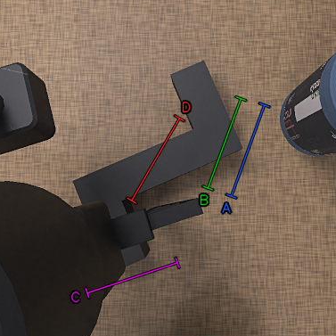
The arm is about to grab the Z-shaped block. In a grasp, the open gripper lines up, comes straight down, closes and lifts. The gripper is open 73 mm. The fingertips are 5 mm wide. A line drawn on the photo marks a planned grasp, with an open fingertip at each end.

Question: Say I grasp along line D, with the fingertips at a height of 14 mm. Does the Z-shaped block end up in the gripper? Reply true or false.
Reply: false
